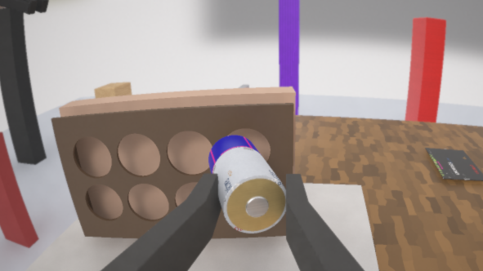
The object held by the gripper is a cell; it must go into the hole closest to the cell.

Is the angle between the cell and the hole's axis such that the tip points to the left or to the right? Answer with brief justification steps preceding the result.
Tip at [232, 158]
50 mm back along its center line: [256, 206]
If it were straight, that would be at [225, 211]
The difference has a component of 30.5 px to the right
At about 2.61 px/mm, that's 30.5 / 2.61 = 11.7 mm
Its tail end leans asin(11.7 / 50) = 14° that way, so its tip points to the left
Answer: Left
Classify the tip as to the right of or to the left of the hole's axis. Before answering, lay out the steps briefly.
Tip at [232, 158], hole at [245, 151]
Gap along the axis ≈ 14.4 mm
Pushed straight in, it lands at [234, 148]
Its miss has a component of 11.6 px to the left
Scale that way ≈ 1.77 px/mm
Offset = 11.6 / 1.77 = 6.6 mm
Answer: Left
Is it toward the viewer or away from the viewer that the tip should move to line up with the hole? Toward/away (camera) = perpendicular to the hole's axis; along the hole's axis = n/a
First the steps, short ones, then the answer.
Tip at [232, 158], hole at [245, 151]
Gap along the axis ≈ 14.4 mm
Pushed straight in, it lands at [234, 148]
Its miss has a component of 2.5 px toward the viewer
Scale that way ≈ 1.64 px/mm
Offset = 2.5 / 1.64 = 1.5 mm
Answer: Away
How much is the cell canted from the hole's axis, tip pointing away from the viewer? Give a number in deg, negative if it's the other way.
+3
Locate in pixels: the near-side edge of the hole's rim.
[248, 128]
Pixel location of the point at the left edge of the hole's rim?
[221, 149]
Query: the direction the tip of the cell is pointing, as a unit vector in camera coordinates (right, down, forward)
[-0.33, -0.35, 0.88]
